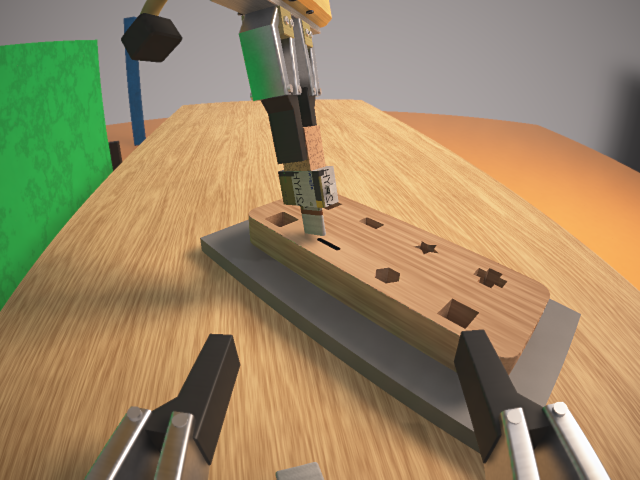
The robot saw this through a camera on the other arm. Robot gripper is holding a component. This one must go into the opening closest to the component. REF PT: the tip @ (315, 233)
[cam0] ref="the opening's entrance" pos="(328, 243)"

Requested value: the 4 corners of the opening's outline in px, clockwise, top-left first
(315, 239), (320, 237), (341, 248), (337, 250)

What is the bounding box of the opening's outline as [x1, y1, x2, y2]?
[315, 237, 341, 250]

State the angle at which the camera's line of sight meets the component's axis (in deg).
72

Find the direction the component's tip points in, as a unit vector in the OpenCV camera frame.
[0.15, 0.93, 0.33]

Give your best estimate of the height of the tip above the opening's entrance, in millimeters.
2

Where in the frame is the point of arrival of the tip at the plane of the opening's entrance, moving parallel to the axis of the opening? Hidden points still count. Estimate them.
(315, 237)

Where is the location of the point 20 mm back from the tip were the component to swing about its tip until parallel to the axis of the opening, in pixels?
(315, 205)

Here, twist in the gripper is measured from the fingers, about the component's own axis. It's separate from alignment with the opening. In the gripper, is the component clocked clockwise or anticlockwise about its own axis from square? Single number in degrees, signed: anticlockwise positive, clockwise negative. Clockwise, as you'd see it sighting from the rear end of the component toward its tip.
-29

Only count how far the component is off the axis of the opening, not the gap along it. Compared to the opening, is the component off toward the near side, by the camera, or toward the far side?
Toward the far side, 8 mm.

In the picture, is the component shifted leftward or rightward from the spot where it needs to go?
It's shifted leftward.

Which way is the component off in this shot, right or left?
It's off to the left.

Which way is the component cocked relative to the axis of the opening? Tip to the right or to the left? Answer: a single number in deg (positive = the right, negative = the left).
+10

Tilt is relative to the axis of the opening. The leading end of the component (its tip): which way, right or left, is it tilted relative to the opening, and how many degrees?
Right, 10°

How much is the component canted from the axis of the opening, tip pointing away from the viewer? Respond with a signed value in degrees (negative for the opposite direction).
-10

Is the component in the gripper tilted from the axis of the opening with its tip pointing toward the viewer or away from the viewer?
toward
